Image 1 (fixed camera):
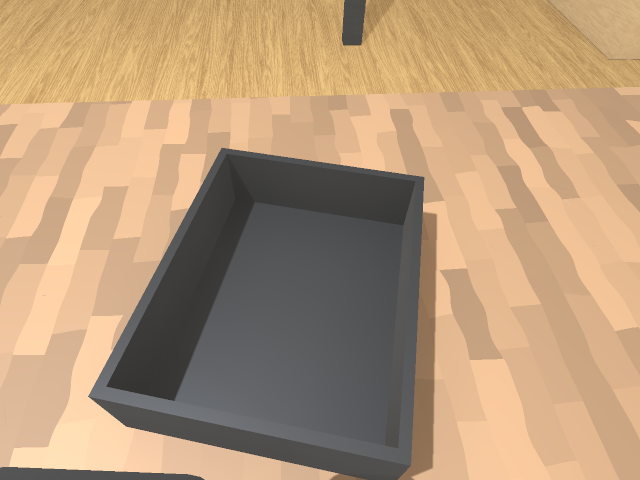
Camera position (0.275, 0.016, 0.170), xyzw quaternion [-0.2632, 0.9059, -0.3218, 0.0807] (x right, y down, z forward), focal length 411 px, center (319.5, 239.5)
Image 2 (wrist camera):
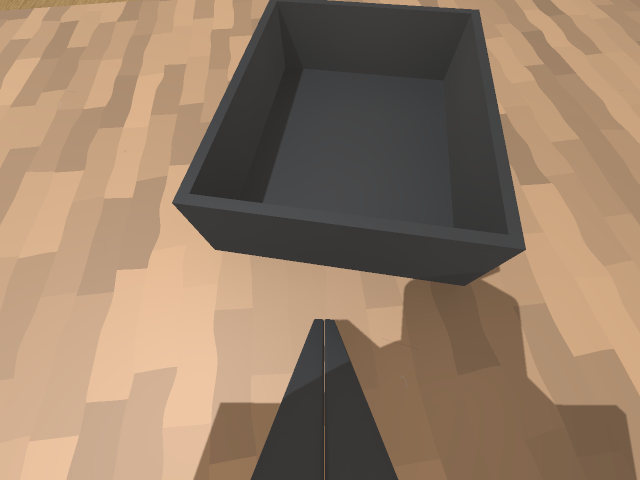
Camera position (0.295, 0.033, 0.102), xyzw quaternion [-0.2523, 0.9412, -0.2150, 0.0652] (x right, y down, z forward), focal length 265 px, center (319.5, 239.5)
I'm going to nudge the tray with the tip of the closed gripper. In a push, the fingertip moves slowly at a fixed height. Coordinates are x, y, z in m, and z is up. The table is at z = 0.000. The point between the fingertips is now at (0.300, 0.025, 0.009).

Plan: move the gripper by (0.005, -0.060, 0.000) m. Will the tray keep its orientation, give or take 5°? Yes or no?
No
